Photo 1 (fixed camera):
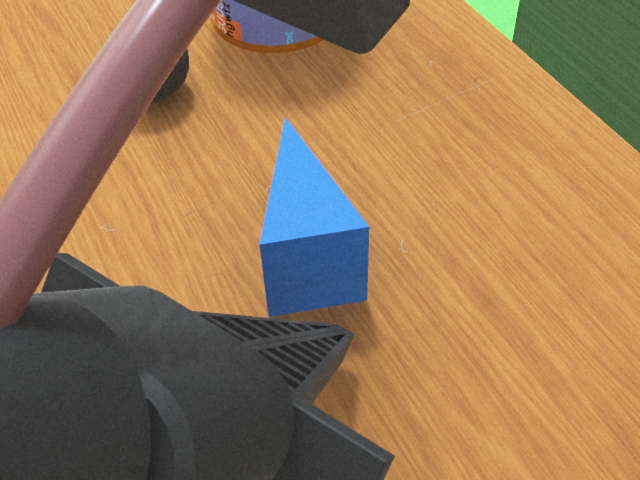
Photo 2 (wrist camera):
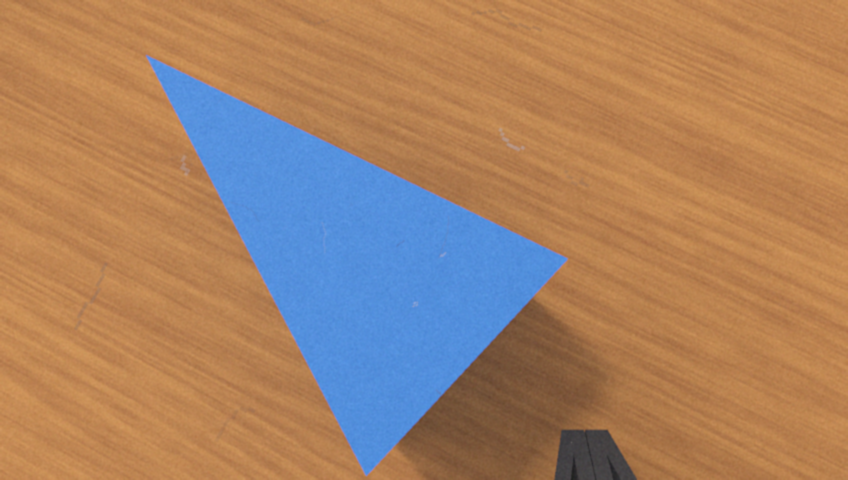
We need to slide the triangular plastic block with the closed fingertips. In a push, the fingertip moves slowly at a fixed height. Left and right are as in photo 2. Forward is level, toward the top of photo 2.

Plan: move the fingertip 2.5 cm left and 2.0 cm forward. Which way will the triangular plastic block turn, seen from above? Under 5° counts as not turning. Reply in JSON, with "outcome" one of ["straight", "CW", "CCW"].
{"outcome": "straight"}
